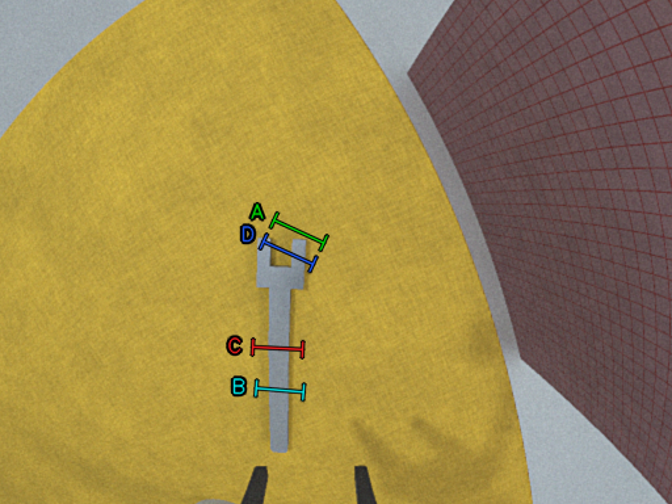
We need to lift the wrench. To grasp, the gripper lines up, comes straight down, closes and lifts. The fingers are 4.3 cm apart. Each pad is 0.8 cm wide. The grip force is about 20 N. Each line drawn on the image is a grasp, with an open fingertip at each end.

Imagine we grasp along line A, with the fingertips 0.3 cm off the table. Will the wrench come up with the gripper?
No
